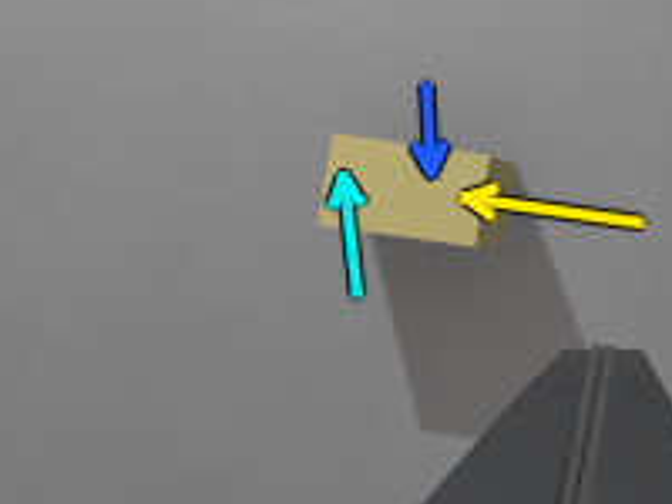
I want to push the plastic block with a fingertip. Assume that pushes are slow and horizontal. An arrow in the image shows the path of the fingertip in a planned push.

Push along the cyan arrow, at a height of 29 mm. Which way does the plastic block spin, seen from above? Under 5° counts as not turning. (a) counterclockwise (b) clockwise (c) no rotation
b
